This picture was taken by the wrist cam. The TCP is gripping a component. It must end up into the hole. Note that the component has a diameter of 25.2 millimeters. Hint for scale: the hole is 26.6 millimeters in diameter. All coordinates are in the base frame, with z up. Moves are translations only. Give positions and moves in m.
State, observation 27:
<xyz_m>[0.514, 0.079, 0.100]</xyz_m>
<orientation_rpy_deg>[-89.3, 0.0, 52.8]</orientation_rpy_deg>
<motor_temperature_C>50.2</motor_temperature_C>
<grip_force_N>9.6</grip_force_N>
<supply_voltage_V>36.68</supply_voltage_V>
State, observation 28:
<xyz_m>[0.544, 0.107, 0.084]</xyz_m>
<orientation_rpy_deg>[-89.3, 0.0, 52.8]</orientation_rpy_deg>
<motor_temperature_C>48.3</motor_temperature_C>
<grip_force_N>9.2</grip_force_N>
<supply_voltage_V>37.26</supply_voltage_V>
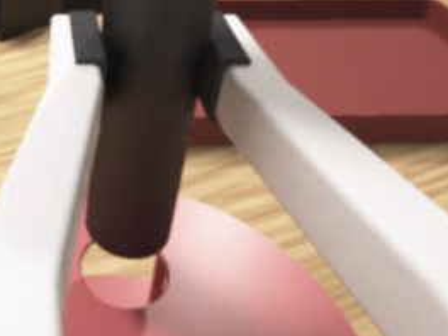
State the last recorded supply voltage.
37.26 V
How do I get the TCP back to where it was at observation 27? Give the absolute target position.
[0.514, 0.079, 0.100]
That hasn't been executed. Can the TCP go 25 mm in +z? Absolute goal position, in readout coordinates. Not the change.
[0.544, 0.107, 0.109]
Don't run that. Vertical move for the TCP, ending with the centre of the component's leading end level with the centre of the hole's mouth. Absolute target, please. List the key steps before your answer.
Now at [0.544, 0.107, 0.084]
Move by [0.000, 0.000, -0.016]
x: 0.544 + 0.000 = 0.544
y: 0.107 + 0.000 = 0.107
z: 0.084 - 0.016 = 0.068
=> [0.544, 0.107, 0.068]
